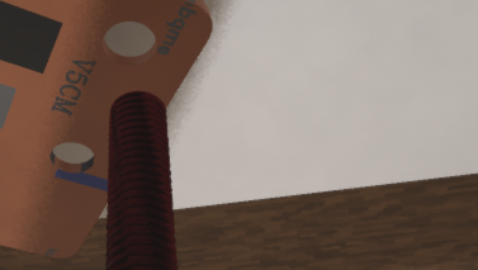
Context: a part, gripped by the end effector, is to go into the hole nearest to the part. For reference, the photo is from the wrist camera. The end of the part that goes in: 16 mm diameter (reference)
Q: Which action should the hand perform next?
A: Move the part 2.8 mm left. Then slide it straight in.
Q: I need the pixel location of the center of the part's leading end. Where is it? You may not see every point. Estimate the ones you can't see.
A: [137, 111]
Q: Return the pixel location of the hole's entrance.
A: [129, 44]
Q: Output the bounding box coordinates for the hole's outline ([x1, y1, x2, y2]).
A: [103, 21, 156, 65]
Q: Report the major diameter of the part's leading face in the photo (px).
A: 52 px
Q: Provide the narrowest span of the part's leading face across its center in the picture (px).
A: 39 px
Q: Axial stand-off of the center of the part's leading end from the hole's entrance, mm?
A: 31.6 mm
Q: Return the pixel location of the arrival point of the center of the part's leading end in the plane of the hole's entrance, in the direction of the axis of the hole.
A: [138, 45]
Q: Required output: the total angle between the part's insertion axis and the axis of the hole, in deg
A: 1°
